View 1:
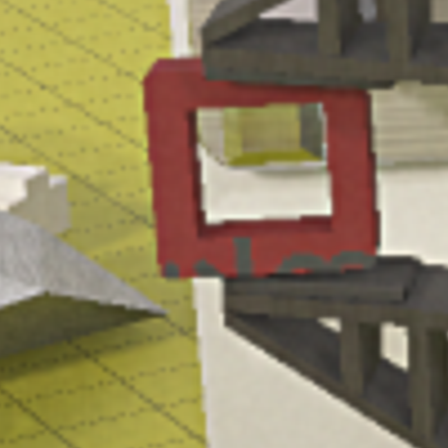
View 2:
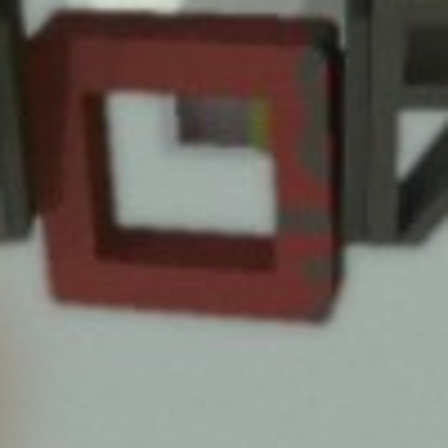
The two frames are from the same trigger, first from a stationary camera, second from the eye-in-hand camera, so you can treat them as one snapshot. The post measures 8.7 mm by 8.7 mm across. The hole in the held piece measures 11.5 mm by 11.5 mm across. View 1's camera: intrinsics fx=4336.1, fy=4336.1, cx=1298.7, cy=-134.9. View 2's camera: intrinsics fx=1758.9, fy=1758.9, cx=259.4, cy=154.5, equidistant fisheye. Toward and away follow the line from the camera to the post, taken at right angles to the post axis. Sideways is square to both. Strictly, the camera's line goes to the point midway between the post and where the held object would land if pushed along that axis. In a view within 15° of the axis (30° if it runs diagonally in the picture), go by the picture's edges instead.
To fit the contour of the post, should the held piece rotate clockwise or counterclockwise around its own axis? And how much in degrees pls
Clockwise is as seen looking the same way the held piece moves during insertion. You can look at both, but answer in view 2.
0°
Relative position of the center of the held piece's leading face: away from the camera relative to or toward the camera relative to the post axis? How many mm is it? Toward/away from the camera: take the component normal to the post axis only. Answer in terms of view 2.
1 mm toward
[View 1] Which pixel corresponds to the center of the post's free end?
(269, 122)
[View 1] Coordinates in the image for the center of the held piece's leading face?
(267, 154)
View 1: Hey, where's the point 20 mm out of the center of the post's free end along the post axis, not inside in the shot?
(243, 187)
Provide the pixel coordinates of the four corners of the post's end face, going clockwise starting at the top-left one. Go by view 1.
(237, 96), (296, 93), (301, 148), (242, 152)
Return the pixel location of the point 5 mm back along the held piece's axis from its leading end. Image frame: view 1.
(260, 170)
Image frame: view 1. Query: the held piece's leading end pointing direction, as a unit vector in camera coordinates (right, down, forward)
[-0.10, -0.21, 0.97]
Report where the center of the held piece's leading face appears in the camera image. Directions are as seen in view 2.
(200, 147)
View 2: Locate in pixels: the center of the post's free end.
(212, 111)
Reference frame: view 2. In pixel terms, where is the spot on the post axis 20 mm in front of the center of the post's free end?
(128, 247)
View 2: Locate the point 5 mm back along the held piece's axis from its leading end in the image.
(180, 182)
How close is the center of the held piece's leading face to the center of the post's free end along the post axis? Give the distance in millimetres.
7 mm
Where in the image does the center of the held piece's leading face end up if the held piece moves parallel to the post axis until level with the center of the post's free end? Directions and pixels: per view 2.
(225, 104)
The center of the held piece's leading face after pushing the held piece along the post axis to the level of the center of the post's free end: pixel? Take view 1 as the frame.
(276, 132)
